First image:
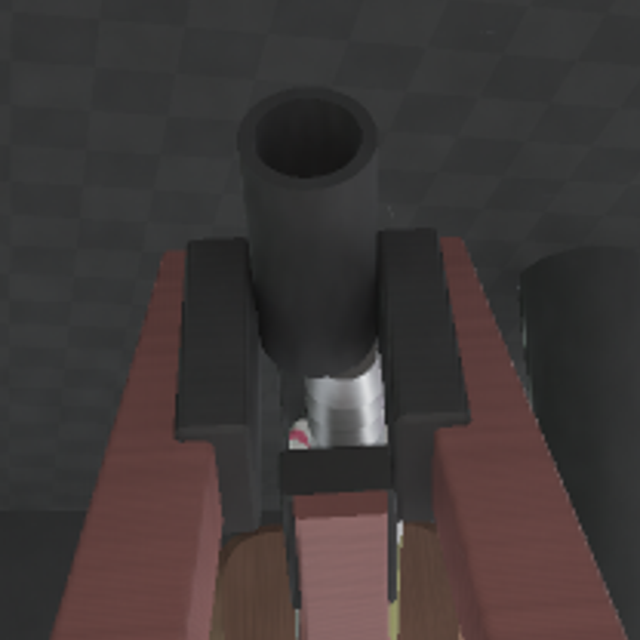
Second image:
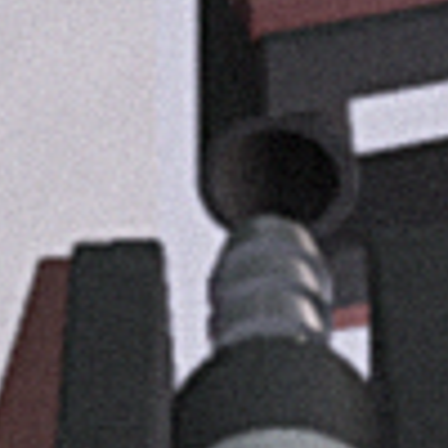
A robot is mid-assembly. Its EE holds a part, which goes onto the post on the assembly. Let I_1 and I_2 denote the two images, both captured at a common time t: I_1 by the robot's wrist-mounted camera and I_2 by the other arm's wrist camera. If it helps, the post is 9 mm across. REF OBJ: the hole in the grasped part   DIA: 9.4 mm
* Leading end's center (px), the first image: x=317, y=330
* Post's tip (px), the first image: x=344, y=353
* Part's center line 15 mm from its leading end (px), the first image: x=312, y=238
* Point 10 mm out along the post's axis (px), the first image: x=342, y=297
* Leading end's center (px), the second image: x=277, y=182
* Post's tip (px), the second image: x=267, y=257
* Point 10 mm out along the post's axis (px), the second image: x=263, y=182
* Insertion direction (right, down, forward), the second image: [0.08, 0.63, -0.77]
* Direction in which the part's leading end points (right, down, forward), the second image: [0.08, 0.63, -0.77]
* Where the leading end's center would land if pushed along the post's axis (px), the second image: x=279, y=226
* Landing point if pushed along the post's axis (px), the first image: x=319, y=362

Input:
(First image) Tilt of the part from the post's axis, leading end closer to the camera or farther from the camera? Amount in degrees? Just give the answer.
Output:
0°

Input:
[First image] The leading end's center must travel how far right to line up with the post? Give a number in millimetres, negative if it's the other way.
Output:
2.7

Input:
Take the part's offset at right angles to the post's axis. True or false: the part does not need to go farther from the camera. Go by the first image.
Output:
False

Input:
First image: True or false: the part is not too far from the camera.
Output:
True

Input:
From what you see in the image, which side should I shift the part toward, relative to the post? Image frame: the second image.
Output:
The left
